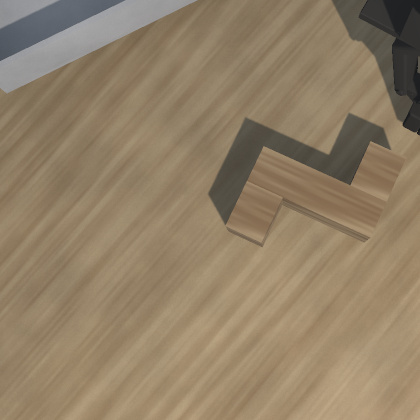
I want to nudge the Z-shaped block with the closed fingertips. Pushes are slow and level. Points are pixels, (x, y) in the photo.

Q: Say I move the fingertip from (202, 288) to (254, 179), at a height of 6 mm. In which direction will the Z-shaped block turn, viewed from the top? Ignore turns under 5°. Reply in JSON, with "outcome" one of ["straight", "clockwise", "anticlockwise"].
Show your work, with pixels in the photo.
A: In the photo, it goes mostly up.
The center of mass is at (315, 195).
The push's line passes left of the center of mass.
Pushing up, left of the center of mass, turns it clockwise.
Answer: {"outcome": "clockwise"}
